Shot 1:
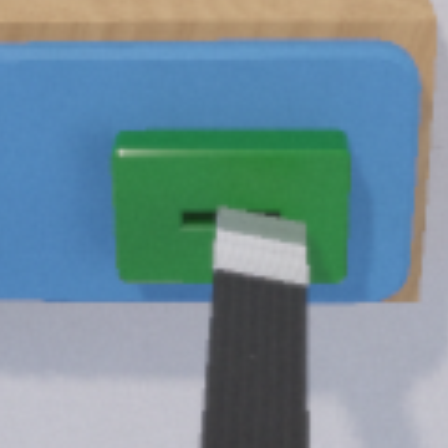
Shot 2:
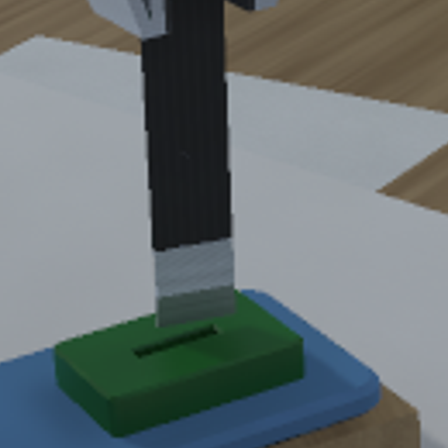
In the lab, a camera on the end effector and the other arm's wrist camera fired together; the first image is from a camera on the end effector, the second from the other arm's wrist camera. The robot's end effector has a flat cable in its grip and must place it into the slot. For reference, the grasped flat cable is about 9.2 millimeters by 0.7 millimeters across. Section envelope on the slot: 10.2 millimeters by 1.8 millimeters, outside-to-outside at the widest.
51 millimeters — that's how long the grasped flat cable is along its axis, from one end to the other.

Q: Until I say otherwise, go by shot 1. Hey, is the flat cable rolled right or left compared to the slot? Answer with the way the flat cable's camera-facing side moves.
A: right
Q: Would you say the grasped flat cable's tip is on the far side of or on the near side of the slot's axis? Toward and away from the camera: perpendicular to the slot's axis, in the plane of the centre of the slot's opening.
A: near side
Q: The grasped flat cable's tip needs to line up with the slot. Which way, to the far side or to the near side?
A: far side
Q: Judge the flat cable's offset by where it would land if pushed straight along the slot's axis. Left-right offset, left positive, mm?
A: -3 mm
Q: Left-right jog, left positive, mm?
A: 3 mm
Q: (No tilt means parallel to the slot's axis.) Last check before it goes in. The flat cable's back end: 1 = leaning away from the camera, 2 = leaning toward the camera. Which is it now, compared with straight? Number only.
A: 1
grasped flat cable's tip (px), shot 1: (262, 217)
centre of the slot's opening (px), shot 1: (230, 220)
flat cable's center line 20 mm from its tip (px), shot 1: (258, 346)
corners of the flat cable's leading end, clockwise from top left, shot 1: (219, 206), (306, 223), (304, 229), (217, 212)
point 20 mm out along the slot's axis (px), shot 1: (226, 330)
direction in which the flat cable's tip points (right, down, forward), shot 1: [0.10, -0.53, 0.85]
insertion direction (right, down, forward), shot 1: [0.09, -0.44, 0.89]
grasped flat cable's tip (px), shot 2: (196, 319)
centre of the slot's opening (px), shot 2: (176, 340)
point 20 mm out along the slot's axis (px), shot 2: (162, 179)
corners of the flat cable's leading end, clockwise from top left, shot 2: (156, 324), (234, 310), (235, 313), (158, 328)
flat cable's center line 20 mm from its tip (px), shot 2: (188, 165)
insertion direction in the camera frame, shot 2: [0.09, 0.90, 0.43]
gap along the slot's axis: 1 mm
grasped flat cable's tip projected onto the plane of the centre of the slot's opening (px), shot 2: (197, 329)
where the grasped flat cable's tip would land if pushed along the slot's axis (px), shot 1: (261, 211)
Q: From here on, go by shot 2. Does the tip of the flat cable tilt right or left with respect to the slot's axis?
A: left
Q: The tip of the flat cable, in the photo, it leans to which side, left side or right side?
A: left
